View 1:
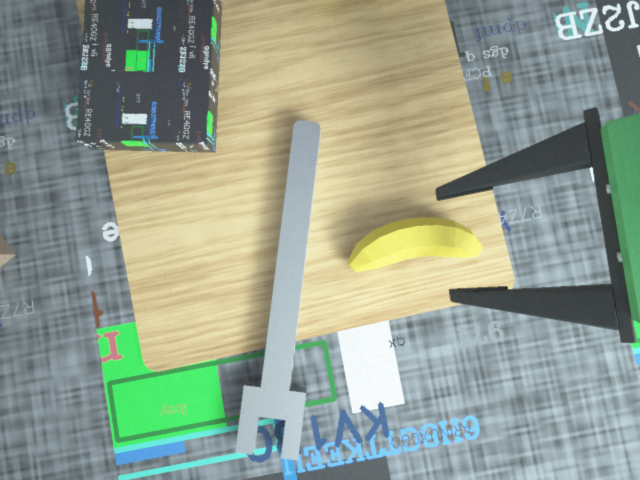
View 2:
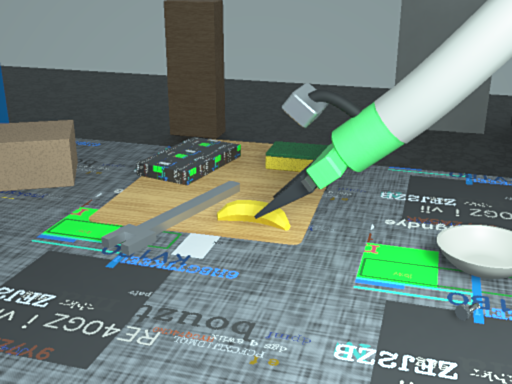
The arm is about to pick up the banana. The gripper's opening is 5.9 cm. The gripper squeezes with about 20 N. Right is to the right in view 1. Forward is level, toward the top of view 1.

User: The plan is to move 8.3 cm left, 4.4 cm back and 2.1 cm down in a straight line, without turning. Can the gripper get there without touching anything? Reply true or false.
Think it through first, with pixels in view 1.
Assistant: Path of the gripper's tip: (443, 244) to (319, 308)
Height above the table: 2.4 cm to 0.3 cm
After 3.4 cm, a finger hits the banana at (394, 224).
Answer: false
